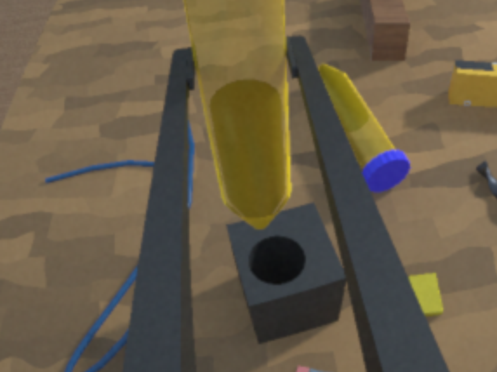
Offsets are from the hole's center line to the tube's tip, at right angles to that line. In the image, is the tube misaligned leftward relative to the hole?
Yes
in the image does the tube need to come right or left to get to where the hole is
right
